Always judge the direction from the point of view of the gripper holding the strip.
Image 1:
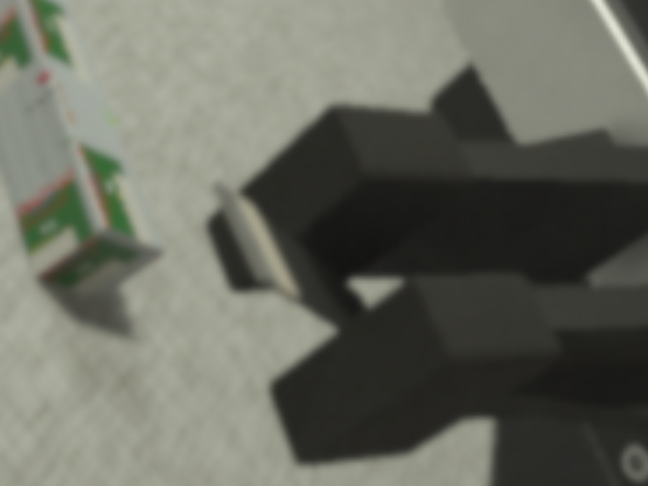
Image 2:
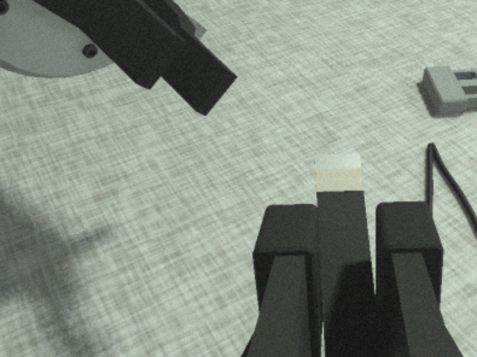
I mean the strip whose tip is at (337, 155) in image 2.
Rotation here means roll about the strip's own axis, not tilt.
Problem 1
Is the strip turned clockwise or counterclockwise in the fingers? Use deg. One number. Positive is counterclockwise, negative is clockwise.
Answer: -4

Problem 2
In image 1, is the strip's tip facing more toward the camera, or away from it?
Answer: Toward
